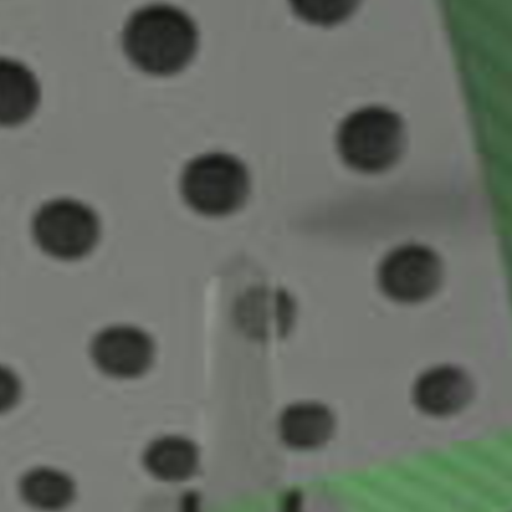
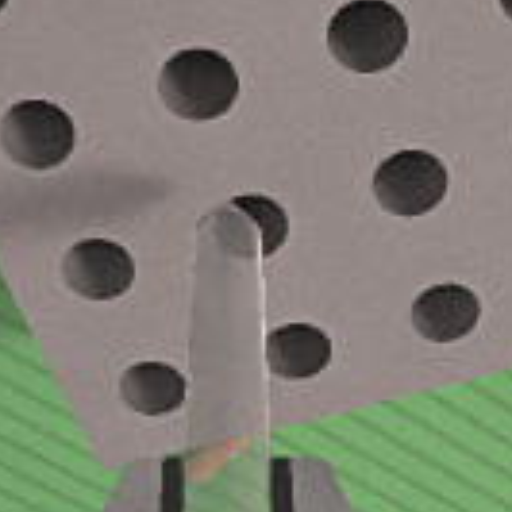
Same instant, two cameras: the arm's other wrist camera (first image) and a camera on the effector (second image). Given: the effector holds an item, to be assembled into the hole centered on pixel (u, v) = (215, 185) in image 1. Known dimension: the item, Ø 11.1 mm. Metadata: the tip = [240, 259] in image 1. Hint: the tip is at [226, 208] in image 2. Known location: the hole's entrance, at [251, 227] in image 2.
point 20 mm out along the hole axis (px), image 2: [253, 290]

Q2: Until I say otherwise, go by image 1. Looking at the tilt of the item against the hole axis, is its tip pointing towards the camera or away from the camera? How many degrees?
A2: 0.0 deg
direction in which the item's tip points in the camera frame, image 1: [0.02, -0.58, 0.81]
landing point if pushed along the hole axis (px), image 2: [225, 179]
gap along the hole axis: 9.8 mm
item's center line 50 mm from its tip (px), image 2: [226, 398]
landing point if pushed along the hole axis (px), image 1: [240, 231]
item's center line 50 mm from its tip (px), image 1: [241, 440]

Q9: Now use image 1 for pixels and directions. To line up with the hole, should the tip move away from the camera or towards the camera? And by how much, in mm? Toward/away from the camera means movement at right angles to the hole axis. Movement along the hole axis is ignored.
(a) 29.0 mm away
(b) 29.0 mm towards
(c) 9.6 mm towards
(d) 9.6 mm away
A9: c

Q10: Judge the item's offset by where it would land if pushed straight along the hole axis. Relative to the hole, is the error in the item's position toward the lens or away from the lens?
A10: Away from the lens
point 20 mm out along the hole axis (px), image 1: [213, 240]
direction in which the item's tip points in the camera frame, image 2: [0.02, -0.58, 0.81]

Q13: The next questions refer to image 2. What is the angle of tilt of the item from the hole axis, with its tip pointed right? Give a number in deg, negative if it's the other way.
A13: 0.0
